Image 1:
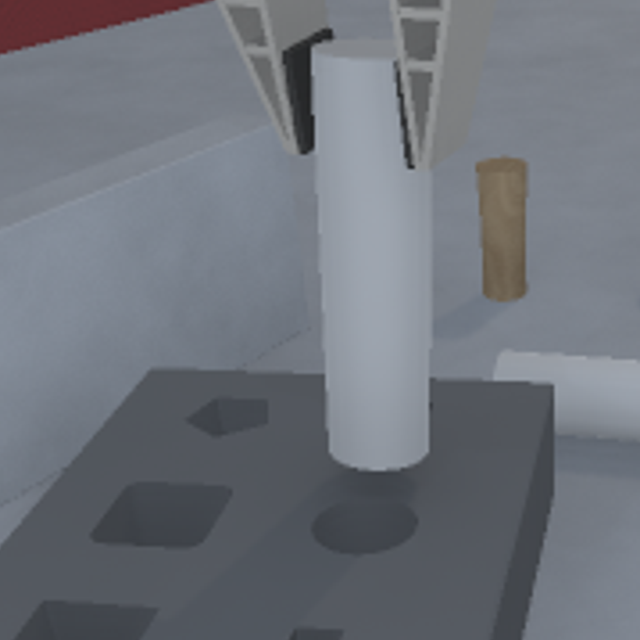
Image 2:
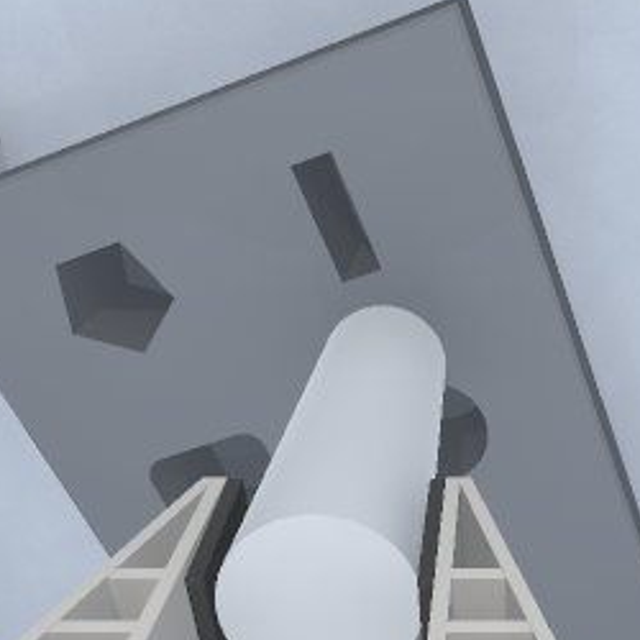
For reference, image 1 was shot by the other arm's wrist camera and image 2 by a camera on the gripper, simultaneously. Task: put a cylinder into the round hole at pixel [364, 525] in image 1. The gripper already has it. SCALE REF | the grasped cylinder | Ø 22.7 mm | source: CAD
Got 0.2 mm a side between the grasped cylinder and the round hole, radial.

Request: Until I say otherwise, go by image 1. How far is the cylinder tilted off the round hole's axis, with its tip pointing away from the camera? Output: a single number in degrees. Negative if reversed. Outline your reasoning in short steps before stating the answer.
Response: Tip at [379, 447]
50 mm back along its center line: [374, 222]
If it were straight, that would be at [357, 226]
The difference has a component of 3.7 px further from the camera
At about 1.68 px/mm, that's 3.7 / 1.68 = 2.2 mm
Its back end leans asin(2.2 / 50) = 3° that way, so its tip points nearer to the camera
Answer: -3

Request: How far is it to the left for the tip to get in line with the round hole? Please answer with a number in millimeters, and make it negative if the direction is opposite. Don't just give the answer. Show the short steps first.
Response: Tip at [379, 447], round hole at [364, 525]
Gap along the axis ≈ 7.8 mm
Pushed straight in, it lands at [382, 477]
Its miss has a component of 22.0 px to the right
Scale that way ≈ 4.49 px/mm
Offset = 22.0 / 4.49 = 4.9 mm
Answer: 4.9

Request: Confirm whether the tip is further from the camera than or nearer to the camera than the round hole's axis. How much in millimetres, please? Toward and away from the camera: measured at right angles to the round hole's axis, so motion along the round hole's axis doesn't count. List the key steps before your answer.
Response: Image 1: tip at [379, 447], round hole at [364, 525]
Image 2: tip at [385, 364], round hole at [431, 434]
Let g be the gap along the axis, d the offset away from image 1's camera, and s the offset to the right in image 1
s ≈ 4.9 mm
In image 1 it looks 16.9 mm out along the axis: 0.85 g + 0.53 d - 0.01 s = 16.9
In image 2 it looks -11.6 mm out along the axis: 0.46 g - 0.62 d - 0.64 s = -11.6
Solving: g = 7.8 mm, d = 19.4 mm
Answer: 19.4 mm further
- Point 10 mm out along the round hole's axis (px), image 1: [360, 484]
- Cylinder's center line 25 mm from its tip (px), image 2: [371, 414]
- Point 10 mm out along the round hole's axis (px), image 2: [427, 458]
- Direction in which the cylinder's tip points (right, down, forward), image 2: [-0.03, -0.41, 0.91]
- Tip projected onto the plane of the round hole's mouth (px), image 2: [389, 348]

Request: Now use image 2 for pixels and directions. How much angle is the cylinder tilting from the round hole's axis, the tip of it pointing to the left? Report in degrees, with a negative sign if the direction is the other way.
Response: 1

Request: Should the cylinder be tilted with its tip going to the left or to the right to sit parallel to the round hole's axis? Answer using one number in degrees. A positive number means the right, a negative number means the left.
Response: 1

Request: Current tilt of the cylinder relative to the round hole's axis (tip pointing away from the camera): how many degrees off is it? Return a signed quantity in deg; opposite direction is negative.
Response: 5

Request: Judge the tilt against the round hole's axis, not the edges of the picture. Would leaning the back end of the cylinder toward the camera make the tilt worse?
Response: Yes
